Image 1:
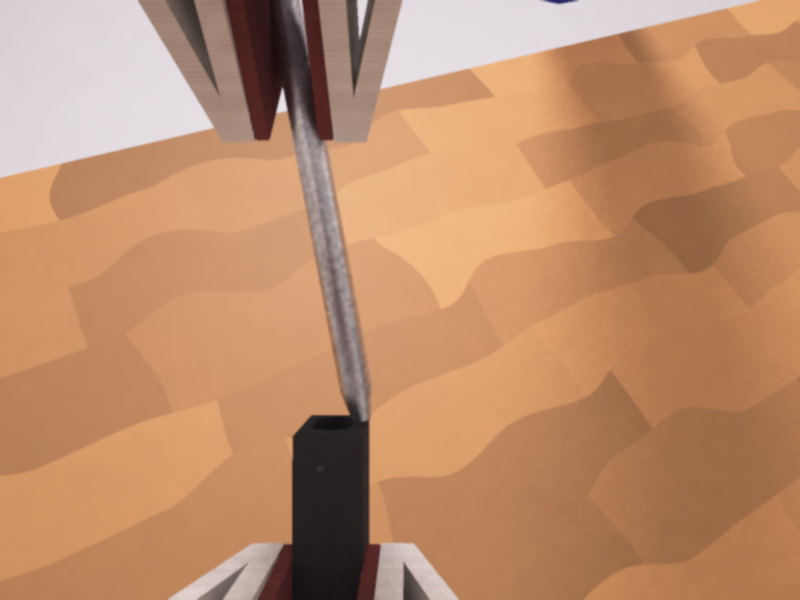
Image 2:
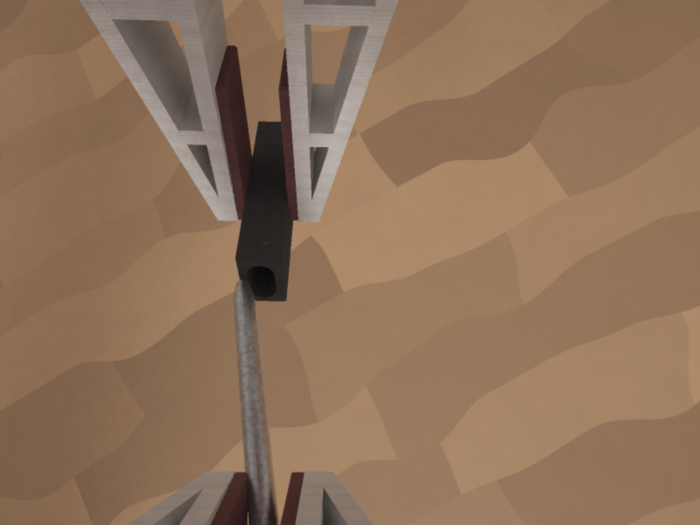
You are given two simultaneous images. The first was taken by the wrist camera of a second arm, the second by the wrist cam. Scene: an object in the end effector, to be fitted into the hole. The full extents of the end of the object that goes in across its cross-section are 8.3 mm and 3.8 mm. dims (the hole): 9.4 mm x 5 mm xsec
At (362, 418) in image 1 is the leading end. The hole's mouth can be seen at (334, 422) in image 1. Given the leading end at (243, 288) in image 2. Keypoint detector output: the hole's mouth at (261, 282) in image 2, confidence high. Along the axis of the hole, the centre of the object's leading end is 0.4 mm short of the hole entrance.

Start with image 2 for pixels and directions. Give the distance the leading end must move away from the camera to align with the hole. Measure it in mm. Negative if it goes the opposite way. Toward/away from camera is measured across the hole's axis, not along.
-1.9
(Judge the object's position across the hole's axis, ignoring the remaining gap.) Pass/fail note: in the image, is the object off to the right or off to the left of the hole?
Off to the left
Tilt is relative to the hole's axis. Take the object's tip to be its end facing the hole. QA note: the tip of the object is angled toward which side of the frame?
Left
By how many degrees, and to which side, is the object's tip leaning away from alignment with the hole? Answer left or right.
10.5 degrees, left
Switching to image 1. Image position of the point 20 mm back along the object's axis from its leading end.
(333, 264)
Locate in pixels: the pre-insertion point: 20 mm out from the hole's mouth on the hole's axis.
(334, 264)
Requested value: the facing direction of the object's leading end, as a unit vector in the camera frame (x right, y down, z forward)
[0.19, 0.98, -0.01]
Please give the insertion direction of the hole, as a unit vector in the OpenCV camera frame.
[0.00, 1.00, -0.01]
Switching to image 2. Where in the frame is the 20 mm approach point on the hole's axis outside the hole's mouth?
(249, 380)
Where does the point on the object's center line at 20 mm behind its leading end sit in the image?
(252, 384)
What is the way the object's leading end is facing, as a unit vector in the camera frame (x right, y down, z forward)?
[-0.20, -0.75, 0.63]
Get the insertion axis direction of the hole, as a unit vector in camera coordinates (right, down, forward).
[-0.01, -0.77, 0.64]
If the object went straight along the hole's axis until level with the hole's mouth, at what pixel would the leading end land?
(243, 286)
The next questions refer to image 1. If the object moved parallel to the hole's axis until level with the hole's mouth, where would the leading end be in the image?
(362, 421)
